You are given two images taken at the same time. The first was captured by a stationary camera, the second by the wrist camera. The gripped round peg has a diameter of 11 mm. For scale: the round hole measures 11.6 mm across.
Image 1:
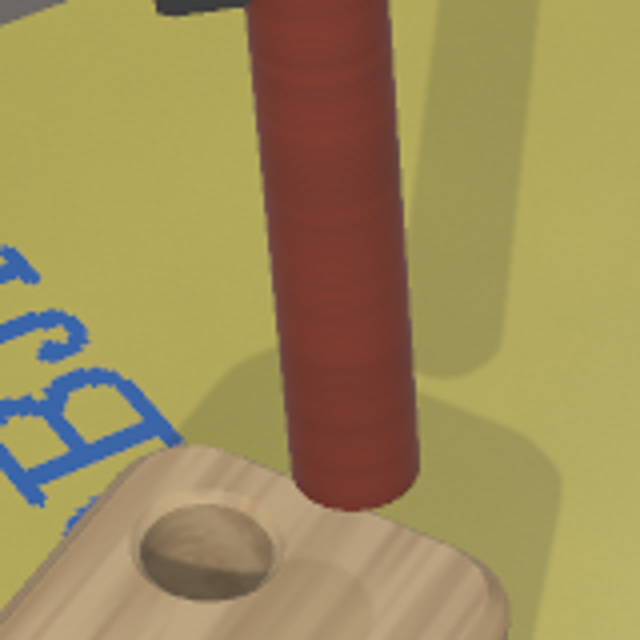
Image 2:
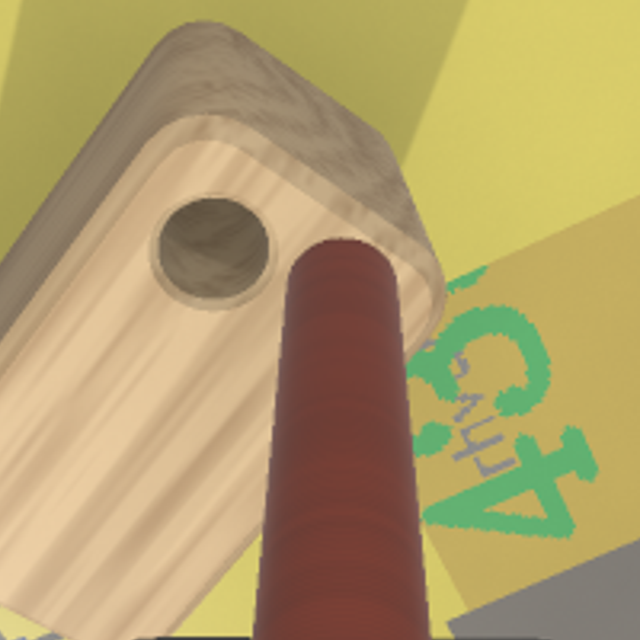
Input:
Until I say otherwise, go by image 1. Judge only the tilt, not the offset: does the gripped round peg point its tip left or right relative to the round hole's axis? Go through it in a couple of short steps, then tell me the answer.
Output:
Tip at [356, 474]
30 mm back along its center line: [333, 208]
If it were straight, that would be at [373, 208]
The difference has a component of 39.4 px left
At about 12.66 px/mm, that's 39.4 / 12.66 = 3.1 mm
Its tail end leans asin(3.1 / 30) = 6° that way, so its tip points right
Answer: right
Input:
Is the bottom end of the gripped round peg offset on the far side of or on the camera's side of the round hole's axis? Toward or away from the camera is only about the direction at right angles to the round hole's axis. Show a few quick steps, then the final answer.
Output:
Image 1: tip at [356, 474], round hole at [207, 544]
Image 2: tip at [342, 284], round hole at [214, 253]
Let g be the gap along the axis, d the offset away from image 1's camera, and s the offset to the right in image 1
s ≈ 12.4 mm
In image 1 it looks 6.3 mm out along the axis: 0.69 g + 0.72 d - 0.02 s = 6.3
In image 2 it looks 3.5 mm out along the axis: 0.4 g - 0.9 d + 0.15 s = 3.5
Solving: g = 7.8 mm, d = 1.6 mm
Answer: far side
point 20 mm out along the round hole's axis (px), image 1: [211, 377]
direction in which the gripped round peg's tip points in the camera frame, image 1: [0.14, 0.76, 0.64]
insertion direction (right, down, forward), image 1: [0.03, 0.76, 0.65]
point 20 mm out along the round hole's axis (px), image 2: [216, 343]
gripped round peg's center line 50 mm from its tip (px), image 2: [341, 605]
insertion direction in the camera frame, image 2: [-0.10, -0.43, 0.90]
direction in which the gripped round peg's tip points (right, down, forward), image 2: [0.00, -0.41, 0.91]
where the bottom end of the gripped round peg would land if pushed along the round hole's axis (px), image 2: [334, 253]
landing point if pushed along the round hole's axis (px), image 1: [352, 538]
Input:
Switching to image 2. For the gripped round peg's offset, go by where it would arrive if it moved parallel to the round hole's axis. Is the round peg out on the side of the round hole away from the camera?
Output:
Yes
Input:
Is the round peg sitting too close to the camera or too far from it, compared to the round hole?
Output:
Too far
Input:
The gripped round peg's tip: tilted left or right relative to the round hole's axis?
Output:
right
